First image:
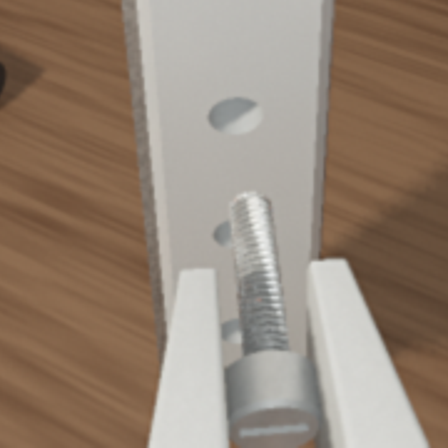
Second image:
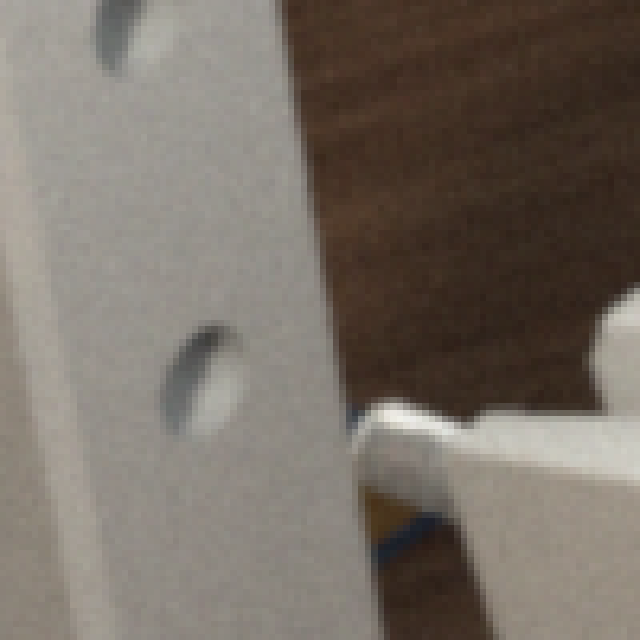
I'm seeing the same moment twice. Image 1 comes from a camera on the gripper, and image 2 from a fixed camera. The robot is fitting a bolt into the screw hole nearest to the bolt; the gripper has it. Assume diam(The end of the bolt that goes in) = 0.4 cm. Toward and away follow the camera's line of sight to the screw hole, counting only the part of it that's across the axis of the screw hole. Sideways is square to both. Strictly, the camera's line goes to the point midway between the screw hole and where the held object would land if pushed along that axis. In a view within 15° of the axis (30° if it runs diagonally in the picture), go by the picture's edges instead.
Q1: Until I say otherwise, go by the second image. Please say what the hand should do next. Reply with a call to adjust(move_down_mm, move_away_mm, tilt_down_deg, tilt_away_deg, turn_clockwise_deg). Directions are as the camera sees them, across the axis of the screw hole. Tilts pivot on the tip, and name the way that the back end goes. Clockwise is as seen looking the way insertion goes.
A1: adjust(0.4, -0.5, 0, 0, 0)
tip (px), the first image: (250, 204)
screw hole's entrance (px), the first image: (235, 116)
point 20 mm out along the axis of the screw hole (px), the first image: (253, 309)
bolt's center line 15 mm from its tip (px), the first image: (268, 370)
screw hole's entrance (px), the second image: (203, 383)
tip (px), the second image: (378, 442)
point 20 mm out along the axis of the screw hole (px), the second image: (540, 514)
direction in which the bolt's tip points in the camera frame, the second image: [-0.82, -0.18, 0.54]
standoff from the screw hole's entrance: 10.1 mm
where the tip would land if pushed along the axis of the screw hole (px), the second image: (213, 378)
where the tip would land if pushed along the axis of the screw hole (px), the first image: (241, 116)

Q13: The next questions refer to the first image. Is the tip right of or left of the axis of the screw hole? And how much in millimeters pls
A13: right, 0.6 mm
